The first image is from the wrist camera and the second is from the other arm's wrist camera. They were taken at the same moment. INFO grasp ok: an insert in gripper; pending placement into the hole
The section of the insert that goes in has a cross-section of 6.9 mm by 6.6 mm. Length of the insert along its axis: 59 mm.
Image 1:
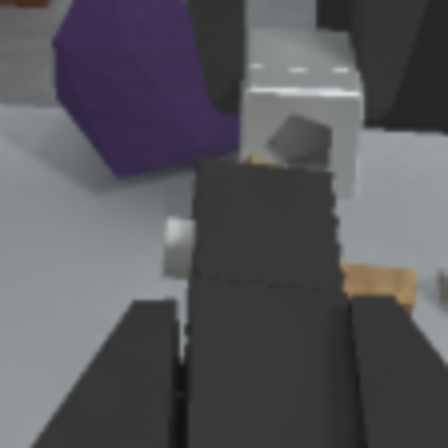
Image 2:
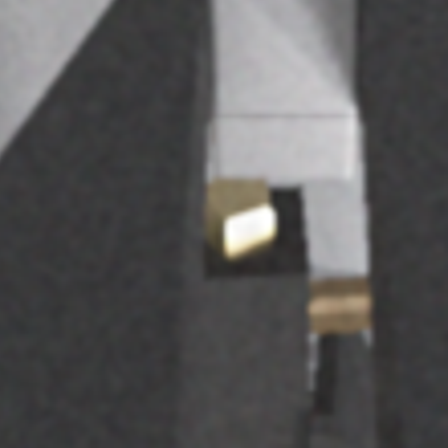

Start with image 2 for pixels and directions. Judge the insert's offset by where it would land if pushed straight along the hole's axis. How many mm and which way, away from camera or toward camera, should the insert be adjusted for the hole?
1.2 mm toward the camera.
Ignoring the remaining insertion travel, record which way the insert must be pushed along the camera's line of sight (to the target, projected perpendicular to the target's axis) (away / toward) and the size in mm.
Toward, 1.2 mm
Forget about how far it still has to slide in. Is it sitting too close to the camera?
No
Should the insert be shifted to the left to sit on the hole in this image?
No
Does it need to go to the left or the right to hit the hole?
right
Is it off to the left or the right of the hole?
left
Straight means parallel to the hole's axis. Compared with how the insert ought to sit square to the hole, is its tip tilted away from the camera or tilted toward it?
Toward it
